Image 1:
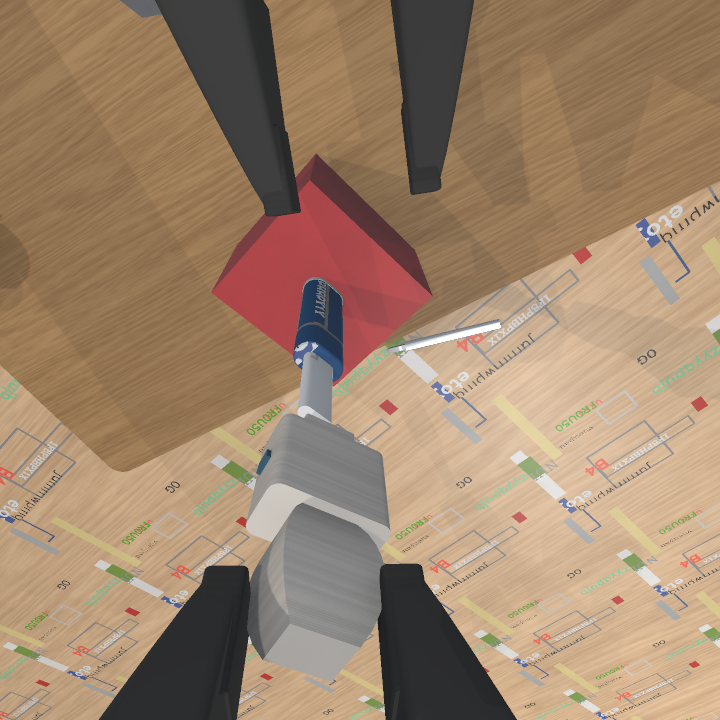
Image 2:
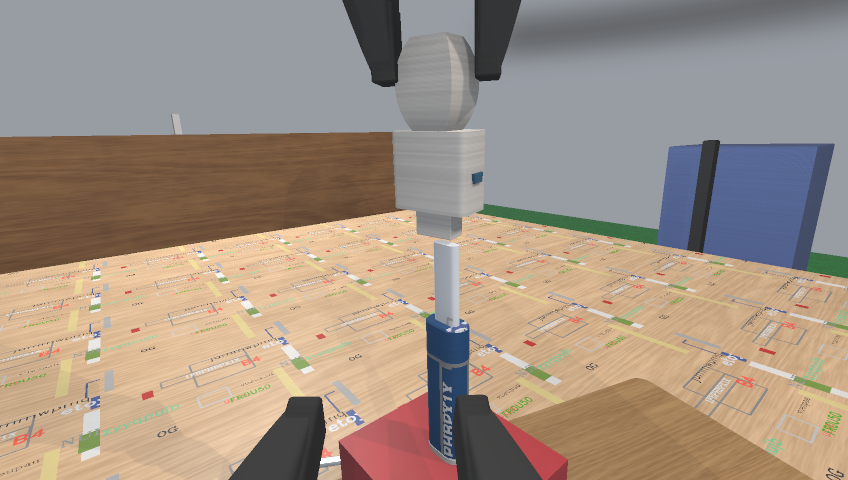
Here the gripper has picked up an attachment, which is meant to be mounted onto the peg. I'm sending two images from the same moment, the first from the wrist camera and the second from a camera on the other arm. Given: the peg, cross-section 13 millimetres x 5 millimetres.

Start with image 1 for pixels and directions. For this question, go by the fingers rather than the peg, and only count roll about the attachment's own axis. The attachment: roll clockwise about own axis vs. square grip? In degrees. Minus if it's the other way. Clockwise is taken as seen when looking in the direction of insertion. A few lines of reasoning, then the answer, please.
Across its leading end, its midline runs from (300, 422) to (347, 443)
Square in the fingers, that would run from (297, 432) to (351, 433)
So it's rolled about 27° clockwise
Answer: +27

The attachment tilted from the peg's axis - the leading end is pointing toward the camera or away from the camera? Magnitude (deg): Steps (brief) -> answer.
If it were straight, the attachment would be seen about 38° from end-on
It's seen about 35° from end-on
Its back end leans 38 - 35 = 3° toward the camera, so its leading end points away from the camera
Answer: Away, 3°

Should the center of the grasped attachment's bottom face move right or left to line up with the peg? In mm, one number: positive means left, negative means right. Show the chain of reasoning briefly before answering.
Leading end at (324, 433), peg at (314, 418)
Gap along the axis ≈ 2.7 mm
Pushed straight on, it lands at (324, 428)
Its miss has a component of 10.6 px right
Scale that way ≈ 3.11 px/mm
Offset = 10.6 / 3.11 = 3.4 mm
Answer: +3.4

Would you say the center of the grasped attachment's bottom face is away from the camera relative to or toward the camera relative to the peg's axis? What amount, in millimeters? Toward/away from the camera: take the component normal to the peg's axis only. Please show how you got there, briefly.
Image 1: leading end at (324, 433), peg at (314, 418)
Image 2: leading end at (439, 234), peg at (446, 243)
Let g be the gap along the axis, d the offset away from image 1's camera, and s the offset to the right in image 1
s ≈ 3.4 mm
In image 1 it looks 4.4 mm out along the axis: 0.6 g + 0.8 d - 0.01 s = 4.4
In image 2 it looks 3.6 mm out along the axis: 0.97 g + 0.25 d + 0.03 s = 3.6
Solving: g = 2.7 mm, d = 3.5 mm
Answer: Away, 3.5 mm

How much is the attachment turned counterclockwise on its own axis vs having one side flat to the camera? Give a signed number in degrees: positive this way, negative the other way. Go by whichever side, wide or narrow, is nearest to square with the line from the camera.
-25

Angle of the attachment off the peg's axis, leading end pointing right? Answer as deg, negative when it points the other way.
+1

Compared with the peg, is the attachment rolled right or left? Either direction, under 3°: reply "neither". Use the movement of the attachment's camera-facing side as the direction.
Left

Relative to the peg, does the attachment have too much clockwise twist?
No.
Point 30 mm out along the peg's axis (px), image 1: (310, 485)
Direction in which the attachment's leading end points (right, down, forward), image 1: [-0.03, -0.45, 0.89]
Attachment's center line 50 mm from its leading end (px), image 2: (437, 107)
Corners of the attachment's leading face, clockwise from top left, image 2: (416, 234), (428, 228), (462, 234), (450, 240)
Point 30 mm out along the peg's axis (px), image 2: (445, 168)
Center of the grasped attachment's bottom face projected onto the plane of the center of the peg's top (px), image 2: (439, 240)

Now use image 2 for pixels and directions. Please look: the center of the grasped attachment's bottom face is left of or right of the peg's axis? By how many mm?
Left, 2.9 mm

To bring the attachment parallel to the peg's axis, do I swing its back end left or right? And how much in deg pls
0°
